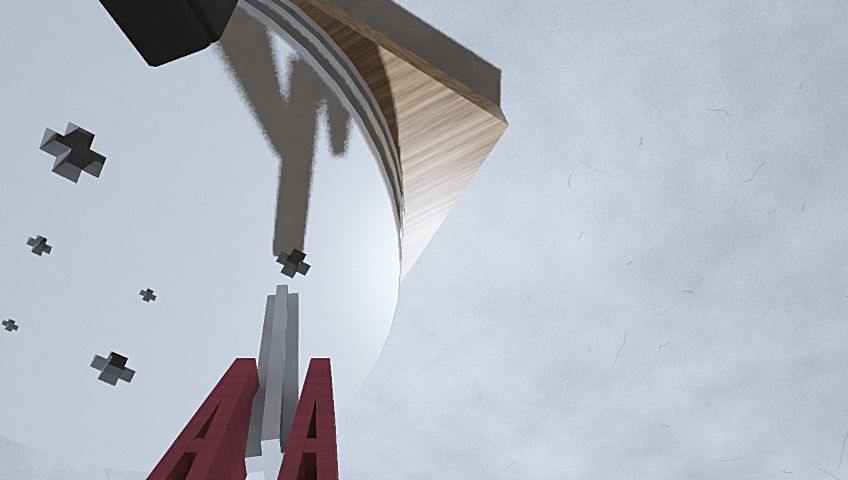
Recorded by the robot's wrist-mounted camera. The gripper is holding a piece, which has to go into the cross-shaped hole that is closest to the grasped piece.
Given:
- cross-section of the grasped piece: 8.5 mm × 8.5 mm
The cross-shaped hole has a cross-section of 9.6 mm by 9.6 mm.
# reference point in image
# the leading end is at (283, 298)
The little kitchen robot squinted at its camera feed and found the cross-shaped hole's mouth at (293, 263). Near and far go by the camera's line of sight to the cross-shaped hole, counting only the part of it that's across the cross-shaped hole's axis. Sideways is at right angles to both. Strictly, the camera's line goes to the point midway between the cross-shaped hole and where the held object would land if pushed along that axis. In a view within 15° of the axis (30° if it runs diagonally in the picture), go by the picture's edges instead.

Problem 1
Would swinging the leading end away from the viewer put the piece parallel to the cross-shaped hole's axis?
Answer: No
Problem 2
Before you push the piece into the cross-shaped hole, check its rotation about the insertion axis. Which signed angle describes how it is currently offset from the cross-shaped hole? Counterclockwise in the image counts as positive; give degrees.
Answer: +31°
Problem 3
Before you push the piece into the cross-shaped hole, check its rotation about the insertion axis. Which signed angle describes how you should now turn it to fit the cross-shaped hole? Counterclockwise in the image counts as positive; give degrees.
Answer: -31°
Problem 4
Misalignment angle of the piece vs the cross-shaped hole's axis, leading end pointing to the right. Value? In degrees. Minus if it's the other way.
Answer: -6
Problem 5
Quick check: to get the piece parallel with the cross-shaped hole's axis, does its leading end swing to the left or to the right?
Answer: Right
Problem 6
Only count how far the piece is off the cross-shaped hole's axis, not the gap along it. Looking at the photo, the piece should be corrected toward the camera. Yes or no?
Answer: Yes
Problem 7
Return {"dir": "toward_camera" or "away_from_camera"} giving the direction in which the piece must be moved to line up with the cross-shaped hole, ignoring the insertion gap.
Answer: {"dir": "toward_camera"}
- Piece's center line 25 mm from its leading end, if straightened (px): (261, 355)
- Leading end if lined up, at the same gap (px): (284, 286)
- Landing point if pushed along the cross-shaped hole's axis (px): (292, 275)
